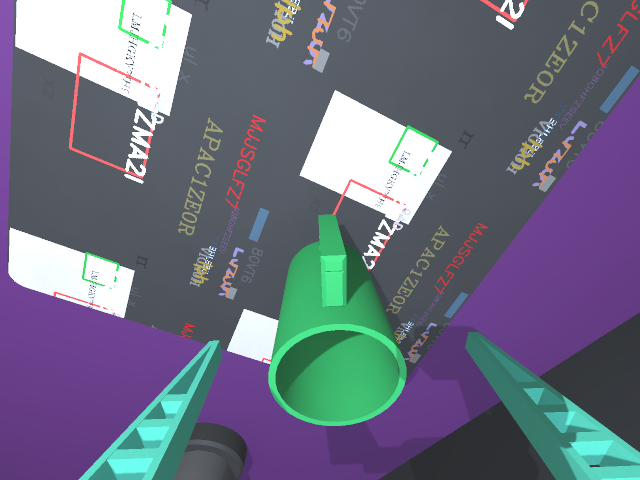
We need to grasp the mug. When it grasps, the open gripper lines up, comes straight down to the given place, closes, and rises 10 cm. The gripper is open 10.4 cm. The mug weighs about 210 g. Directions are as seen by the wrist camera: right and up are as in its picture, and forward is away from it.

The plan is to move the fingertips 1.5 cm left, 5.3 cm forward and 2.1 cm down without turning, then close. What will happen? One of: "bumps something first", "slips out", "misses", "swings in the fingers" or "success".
success
